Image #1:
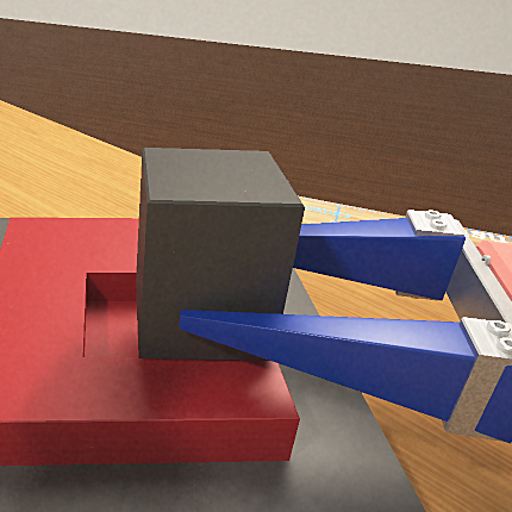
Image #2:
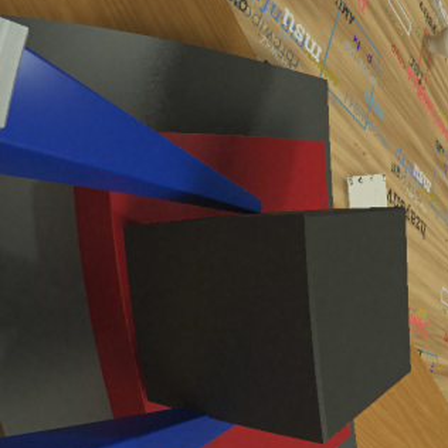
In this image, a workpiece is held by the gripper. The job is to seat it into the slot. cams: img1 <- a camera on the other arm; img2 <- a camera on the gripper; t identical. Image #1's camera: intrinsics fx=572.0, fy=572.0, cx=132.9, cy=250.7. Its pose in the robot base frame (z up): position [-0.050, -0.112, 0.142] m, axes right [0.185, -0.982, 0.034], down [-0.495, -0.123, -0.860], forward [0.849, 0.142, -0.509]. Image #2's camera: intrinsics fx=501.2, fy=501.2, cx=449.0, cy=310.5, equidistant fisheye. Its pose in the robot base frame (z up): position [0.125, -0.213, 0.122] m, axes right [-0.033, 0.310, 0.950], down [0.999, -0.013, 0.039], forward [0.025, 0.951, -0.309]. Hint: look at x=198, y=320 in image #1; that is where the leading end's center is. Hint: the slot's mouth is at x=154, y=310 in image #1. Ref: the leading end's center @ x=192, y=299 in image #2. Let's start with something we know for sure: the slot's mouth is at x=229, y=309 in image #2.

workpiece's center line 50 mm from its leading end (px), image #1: x=212, y=201
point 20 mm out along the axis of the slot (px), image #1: x=157, y=267
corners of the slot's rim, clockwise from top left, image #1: x=86, y=272, x=211, y=272, x=237, y=356, x=82, y=357
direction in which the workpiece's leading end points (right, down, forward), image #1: [-0.04, 0.87, 0.50]
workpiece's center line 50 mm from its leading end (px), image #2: x=333, y=307
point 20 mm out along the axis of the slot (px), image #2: x=277, y=311
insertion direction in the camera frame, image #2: [-0.95, -0.04, 0.31]
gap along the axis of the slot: 0.0006 m
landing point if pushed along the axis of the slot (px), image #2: x=191, y=299
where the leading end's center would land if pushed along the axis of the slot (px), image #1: x=198, y=321
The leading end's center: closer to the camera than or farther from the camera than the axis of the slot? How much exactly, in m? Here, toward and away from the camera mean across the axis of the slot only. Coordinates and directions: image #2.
closer, 0.0175 m
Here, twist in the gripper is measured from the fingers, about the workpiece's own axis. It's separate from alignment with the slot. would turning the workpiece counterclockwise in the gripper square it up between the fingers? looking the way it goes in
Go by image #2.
no
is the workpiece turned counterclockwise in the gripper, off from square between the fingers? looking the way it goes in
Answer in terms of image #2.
yes
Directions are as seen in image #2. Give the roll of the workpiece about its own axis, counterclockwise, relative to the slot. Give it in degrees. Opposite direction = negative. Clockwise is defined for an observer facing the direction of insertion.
-2
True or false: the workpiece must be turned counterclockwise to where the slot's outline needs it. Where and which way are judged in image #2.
True
